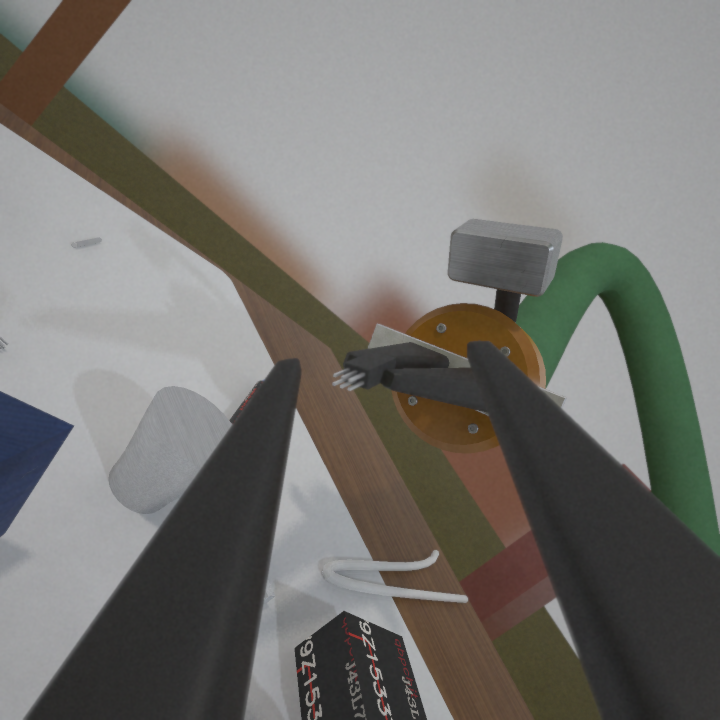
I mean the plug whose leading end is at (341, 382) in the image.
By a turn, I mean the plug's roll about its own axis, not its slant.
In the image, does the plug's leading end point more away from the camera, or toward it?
Toward
